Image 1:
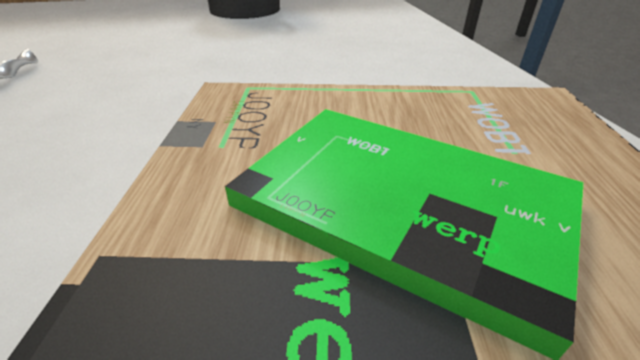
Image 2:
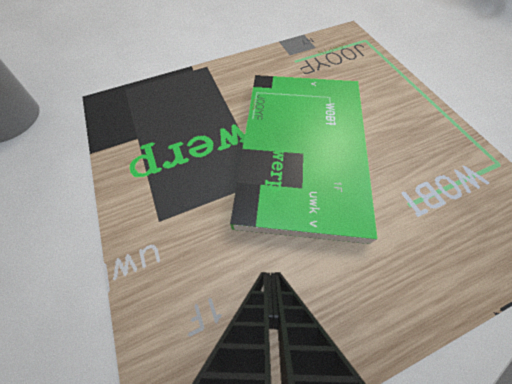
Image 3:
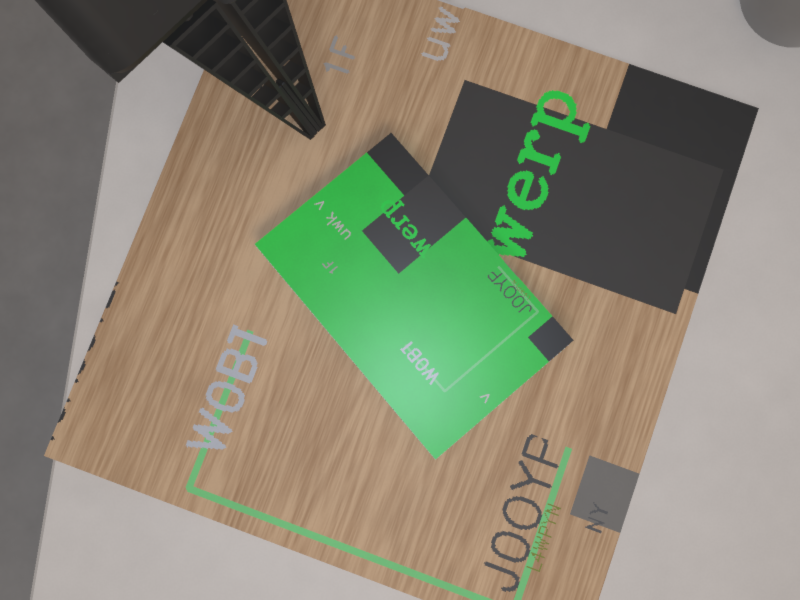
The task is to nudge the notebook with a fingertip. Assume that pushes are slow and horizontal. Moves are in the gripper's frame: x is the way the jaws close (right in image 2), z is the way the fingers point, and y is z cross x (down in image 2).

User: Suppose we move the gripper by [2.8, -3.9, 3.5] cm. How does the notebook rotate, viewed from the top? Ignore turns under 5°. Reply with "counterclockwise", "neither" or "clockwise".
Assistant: counterclockwise

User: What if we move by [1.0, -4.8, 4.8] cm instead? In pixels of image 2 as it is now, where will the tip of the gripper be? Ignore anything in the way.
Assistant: [282, 181]
